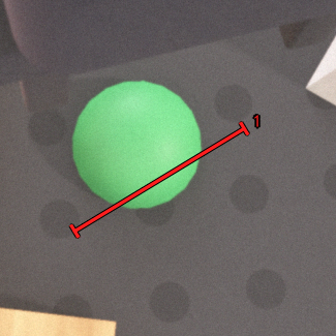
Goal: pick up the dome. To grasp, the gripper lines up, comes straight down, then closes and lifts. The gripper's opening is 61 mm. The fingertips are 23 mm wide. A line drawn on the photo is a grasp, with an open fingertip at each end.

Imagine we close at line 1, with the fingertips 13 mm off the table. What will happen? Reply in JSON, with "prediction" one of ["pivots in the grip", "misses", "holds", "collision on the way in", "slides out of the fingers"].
{"prediction": "slides out of the fingers"}
